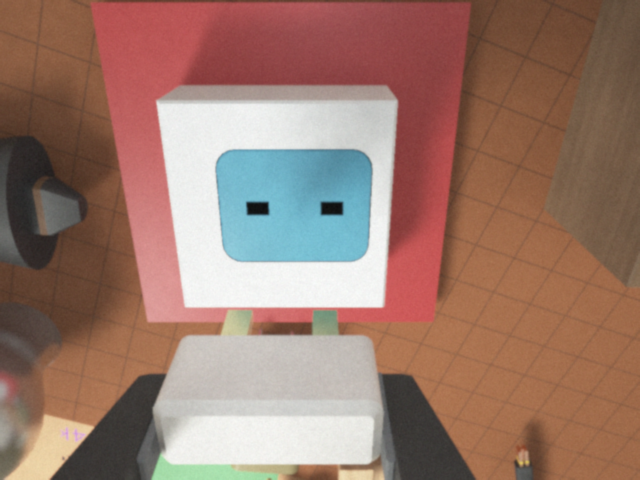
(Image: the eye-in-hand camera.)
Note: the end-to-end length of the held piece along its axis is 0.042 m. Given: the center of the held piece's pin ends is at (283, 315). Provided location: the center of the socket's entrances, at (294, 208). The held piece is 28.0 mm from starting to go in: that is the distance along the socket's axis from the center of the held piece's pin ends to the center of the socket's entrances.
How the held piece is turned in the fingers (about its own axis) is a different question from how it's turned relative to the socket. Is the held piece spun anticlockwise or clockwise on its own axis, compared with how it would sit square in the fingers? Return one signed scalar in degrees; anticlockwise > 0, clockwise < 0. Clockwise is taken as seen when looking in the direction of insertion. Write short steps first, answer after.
Across its leading end, its midline runs from (229, 315) to (336, 315)
Square in the fingers, that would run from (229, 315) to (336, 315)
So it's rolled about 0°
Answer: 0

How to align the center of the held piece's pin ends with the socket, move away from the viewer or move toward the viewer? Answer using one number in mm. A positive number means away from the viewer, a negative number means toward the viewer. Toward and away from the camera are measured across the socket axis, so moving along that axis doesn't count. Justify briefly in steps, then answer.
Leading end at (283, 315), socket at (294, 208)
Gap along the axis ≈ 28.0 mm
Pushed straight in, it lands at (288, 264)
Its miss has a component of 55.7 px away from the viewer
Scale that way ≈ 2.96 px/mm
Offset = 55.7 / 2.96 = 18.8 mm
Answer: -18.8

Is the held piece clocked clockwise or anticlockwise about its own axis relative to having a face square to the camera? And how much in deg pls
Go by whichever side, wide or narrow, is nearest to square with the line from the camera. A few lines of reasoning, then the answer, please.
Across its leading end, its midline runs from (229, 315) to (336, 315)
Square to the camera, that would run from (229, 309) to (336, 320)
So it's rolled about 7° anticlockwise
Answer: 7° anticlockwise

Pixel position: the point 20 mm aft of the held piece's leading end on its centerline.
(277, 365)
